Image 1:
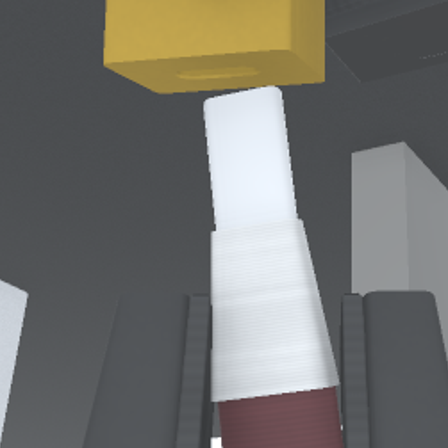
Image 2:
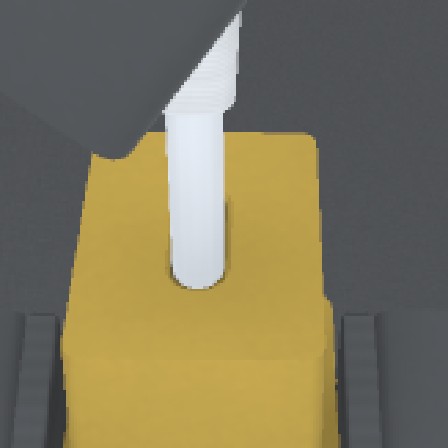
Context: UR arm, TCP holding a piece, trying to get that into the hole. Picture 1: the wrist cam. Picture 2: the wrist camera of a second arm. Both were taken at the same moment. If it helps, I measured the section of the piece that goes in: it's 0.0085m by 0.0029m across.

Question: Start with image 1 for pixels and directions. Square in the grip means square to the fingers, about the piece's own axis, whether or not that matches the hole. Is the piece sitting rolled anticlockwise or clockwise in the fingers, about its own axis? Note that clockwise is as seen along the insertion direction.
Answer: anticlockwise
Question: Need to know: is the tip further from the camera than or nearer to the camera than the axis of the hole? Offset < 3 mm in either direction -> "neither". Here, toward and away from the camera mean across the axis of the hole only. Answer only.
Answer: neither
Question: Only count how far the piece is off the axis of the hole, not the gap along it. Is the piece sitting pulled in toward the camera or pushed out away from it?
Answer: Pulled in toward the camera, 1.1 mm.
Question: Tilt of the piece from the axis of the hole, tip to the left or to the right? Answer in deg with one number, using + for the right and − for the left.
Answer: -7
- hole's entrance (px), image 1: (217, 73)
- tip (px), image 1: (241, 95)
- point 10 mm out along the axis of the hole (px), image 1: (216, 166)
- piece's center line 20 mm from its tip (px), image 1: (263, 289)
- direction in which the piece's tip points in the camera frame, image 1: [-0.13, -0.95, 0.28]
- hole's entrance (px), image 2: (199, 235)
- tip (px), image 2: (199, 232)
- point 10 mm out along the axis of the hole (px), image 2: (197, 100)
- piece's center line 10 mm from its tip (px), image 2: (195, 107)
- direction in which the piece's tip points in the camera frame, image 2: [0.00, 0.79, 0.62]
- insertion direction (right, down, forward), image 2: [0.00, 0.86, 0.51]
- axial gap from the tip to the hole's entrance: 2.6 mm
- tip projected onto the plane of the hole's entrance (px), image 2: (199, 266)
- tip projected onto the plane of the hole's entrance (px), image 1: (242, 71)
